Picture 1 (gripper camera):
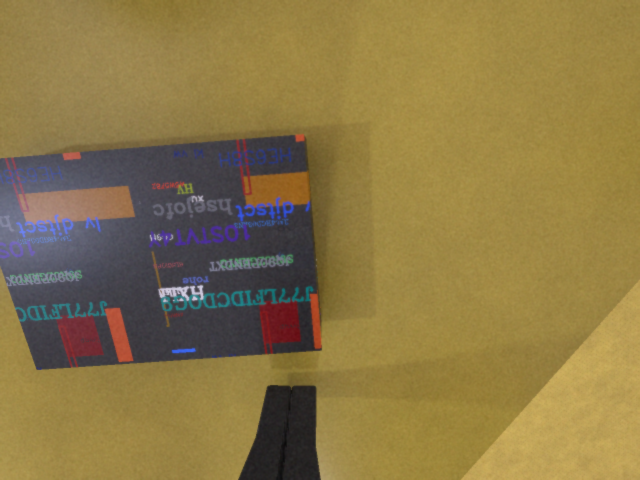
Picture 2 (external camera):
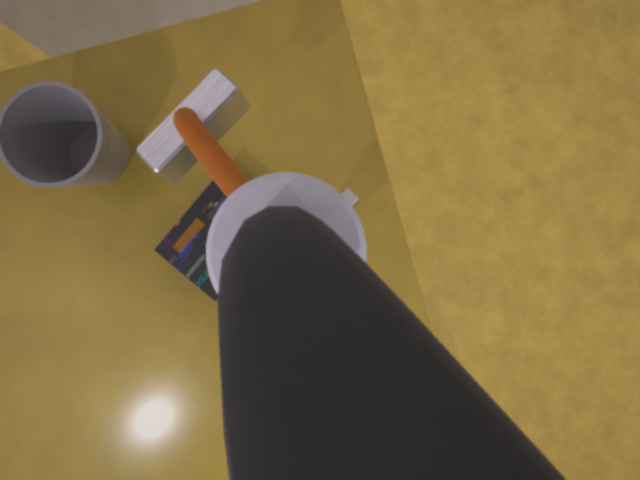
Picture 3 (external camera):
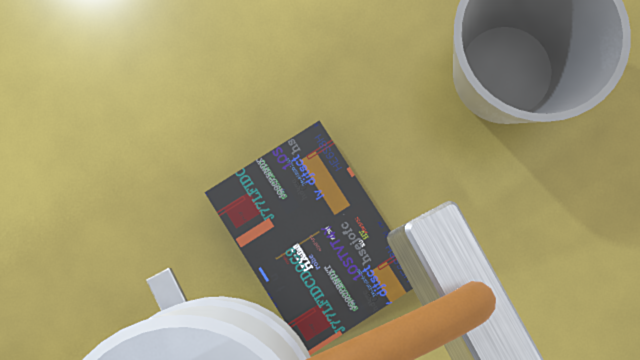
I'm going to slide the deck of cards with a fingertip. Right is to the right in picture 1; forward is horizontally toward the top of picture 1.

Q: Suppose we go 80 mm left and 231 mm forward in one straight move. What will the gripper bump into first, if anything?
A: The deck of cards
